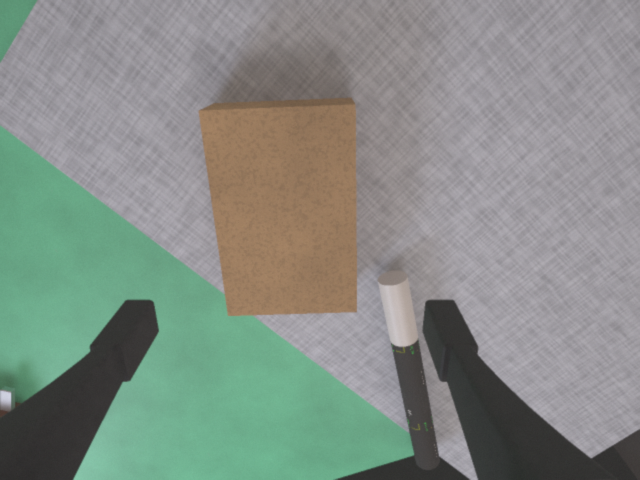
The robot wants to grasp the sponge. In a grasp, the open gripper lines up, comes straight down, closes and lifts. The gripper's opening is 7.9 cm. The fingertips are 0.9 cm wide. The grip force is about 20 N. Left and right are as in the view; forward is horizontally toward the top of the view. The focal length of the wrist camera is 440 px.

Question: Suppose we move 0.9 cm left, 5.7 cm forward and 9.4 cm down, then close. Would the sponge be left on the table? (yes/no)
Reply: yes

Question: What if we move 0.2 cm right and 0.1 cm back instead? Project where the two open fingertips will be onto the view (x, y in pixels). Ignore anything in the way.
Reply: (164, 318) and (429, 318)

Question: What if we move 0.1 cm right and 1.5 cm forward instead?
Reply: (153, 270) and (432, 270)
